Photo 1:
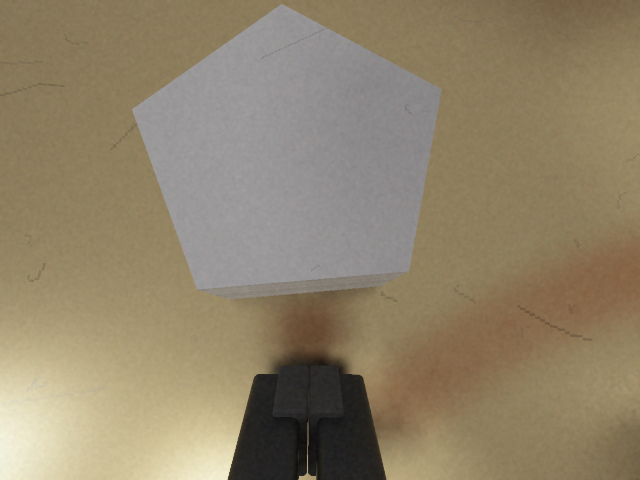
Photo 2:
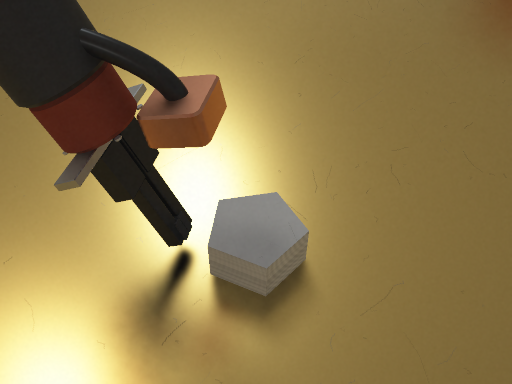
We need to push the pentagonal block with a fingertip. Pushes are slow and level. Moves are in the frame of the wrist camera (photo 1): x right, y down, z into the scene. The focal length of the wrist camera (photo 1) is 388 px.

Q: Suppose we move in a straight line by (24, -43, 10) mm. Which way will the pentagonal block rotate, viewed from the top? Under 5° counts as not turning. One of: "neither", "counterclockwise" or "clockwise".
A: counterclockwise

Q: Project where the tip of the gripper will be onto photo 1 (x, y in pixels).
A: (395, 226)

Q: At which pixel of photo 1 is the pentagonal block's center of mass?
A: (295, 173)

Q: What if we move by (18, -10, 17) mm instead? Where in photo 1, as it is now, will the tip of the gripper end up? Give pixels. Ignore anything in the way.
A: (369, 335)
